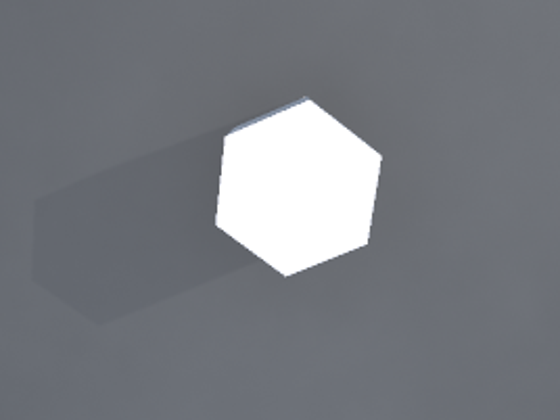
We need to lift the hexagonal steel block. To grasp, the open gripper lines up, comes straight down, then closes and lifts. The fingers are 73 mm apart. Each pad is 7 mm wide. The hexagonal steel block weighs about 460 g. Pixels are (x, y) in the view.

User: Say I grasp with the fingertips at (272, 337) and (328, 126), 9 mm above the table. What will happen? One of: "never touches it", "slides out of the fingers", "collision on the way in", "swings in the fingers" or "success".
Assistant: collision on the way in
